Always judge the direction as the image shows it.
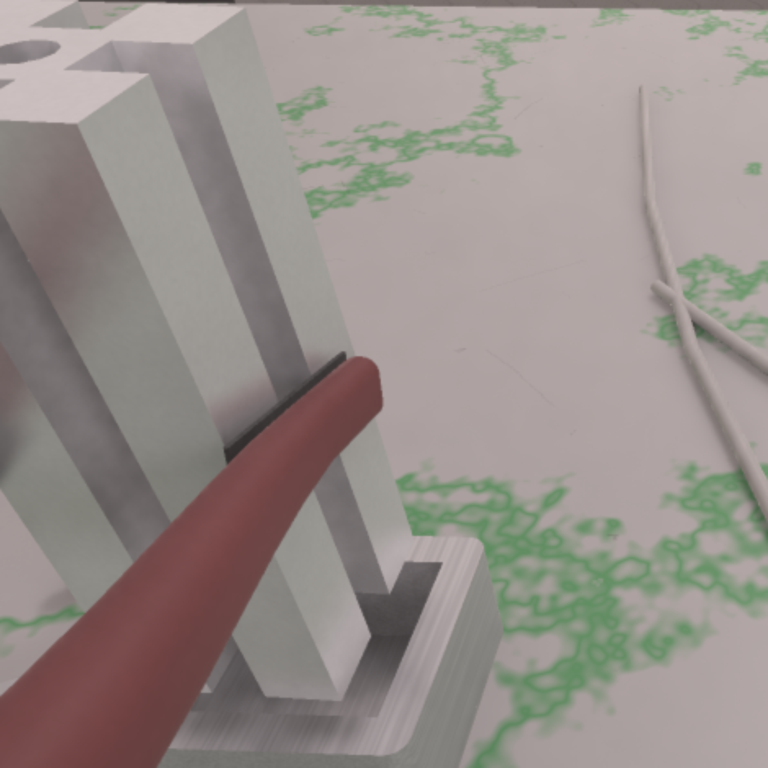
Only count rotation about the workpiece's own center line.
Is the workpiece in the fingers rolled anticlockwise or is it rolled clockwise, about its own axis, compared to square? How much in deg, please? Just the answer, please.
clockwise, 3°
